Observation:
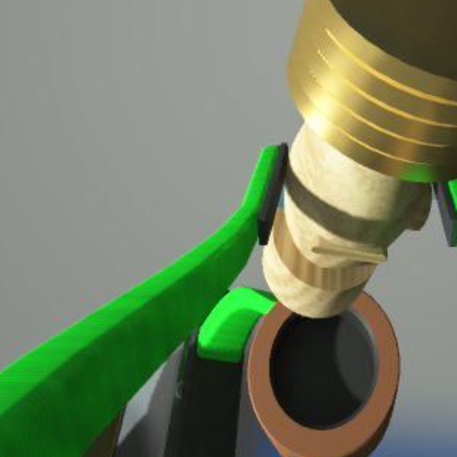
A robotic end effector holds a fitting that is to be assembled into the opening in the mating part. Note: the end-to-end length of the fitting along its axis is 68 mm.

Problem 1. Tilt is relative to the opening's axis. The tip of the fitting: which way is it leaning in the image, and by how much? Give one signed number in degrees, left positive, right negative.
18°

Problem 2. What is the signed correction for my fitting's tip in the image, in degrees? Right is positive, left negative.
18°

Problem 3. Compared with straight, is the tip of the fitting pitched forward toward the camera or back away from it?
The tip is pitched forward toward the camera.

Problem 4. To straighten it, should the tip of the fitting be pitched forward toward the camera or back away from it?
The tip should be pitched back away from the camera.

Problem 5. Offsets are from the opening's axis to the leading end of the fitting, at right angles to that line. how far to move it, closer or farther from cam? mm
closer, 9.4 mm

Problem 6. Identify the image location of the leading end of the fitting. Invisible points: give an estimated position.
[314, 263]

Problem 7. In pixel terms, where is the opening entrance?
[324, 359]

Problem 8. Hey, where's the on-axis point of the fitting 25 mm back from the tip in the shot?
[347, 192]

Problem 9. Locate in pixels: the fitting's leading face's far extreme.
[307, 217]

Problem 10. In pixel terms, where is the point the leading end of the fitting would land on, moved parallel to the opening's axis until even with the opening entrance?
[321, 314]

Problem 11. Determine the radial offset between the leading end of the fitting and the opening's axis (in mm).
9.4
